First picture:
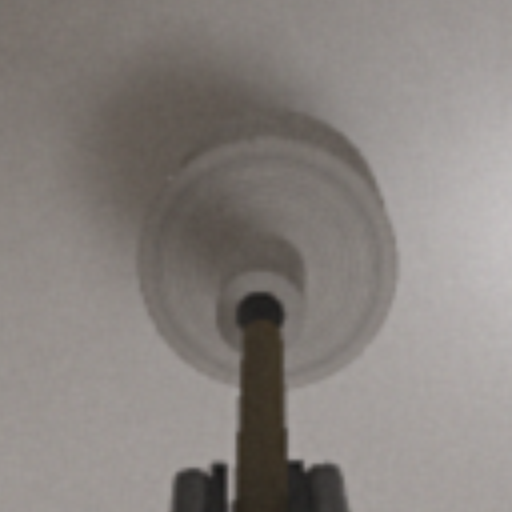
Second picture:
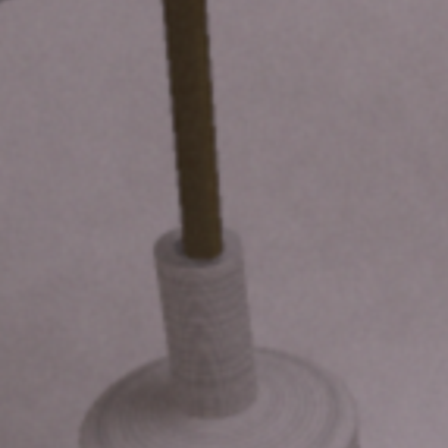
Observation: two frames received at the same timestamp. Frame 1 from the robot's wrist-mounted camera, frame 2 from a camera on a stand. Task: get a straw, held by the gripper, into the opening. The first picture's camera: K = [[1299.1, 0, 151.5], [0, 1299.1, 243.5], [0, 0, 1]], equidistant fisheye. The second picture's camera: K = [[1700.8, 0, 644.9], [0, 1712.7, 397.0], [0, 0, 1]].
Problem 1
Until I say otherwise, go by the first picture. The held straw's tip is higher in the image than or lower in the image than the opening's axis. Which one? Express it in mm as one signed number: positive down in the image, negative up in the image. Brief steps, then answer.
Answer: Tip at (262, 339), opening at (260, 315)
Gap along the axis ≈ 1.2 mm
Pushed straight in, it lands at (262, 337)
Its miss has a component of 22.0 px down in the image
Scale that way ≈ 5.98 px/mm
Offset = 22.0 / 5.98 = 3.7 mm
So: 3.7
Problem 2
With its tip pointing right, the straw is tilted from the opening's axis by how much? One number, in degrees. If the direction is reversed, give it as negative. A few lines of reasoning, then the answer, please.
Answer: Tip at (262, 339)
50 mm back along its center line: (261, 461)
If it were straight, that would be at (247, 445)
The difference has a component of 14.2 px right
At about 8.03 px/mm, that's 14.2 / 8.03 = 1.8 mm
Its tail end leans asin(1.8 / 50) = 2° that way, so its tip points left
So: -2
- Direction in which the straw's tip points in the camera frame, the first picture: [0.08, -0.23, 0.97]
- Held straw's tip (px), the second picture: (203, 250)
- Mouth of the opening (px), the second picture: (197, 245)
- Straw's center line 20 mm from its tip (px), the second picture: (195, 144)
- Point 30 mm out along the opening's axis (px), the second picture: (176, 82)
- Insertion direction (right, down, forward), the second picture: [-0.04, 0.81, 0.59]
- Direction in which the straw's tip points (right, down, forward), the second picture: [-0.09, 0.79, 0.61]
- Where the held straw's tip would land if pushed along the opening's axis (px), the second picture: (204, 256)
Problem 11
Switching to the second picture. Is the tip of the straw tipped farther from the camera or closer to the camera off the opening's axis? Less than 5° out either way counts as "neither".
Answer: neither
